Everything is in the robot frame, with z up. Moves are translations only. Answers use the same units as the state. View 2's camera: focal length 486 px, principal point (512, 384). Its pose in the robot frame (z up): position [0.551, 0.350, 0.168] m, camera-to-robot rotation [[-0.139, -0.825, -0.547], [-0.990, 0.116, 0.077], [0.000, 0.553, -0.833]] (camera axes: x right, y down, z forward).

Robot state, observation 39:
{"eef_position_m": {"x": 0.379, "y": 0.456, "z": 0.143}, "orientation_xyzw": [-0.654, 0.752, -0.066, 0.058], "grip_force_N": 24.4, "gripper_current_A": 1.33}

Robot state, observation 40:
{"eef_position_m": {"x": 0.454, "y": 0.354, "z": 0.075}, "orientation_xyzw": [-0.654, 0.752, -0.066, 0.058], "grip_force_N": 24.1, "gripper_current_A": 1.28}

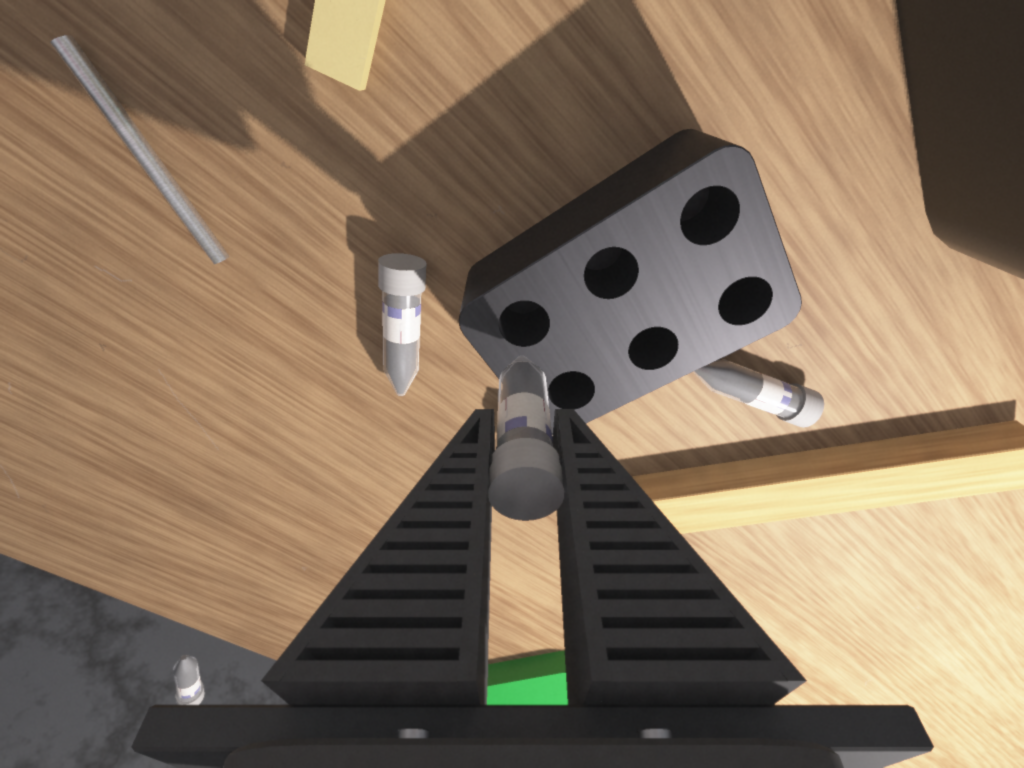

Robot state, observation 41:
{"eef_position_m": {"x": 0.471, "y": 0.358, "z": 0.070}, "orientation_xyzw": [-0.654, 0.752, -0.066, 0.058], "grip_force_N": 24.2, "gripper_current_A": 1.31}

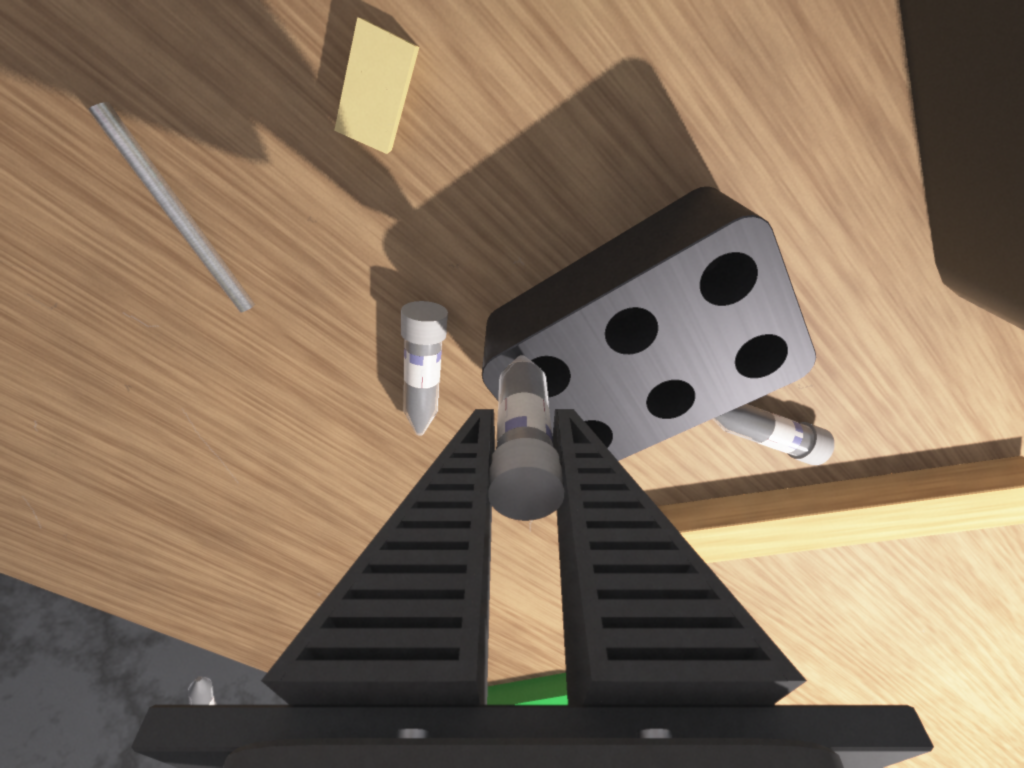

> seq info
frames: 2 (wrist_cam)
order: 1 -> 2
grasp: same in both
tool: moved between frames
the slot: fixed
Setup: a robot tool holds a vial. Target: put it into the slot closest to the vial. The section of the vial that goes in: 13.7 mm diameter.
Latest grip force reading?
24.2 N

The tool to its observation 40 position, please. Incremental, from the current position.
{"x": -0.017, "y": -0.004, "z": 0.005}

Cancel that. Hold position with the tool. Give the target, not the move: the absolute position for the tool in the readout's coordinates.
{"x": 0.471, "y": 0.358, "z": 0.070}

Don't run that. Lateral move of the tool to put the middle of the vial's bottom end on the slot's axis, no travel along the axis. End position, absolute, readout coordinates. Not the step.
{"x": 0.463, "y": 0.351, "z": 0.070}
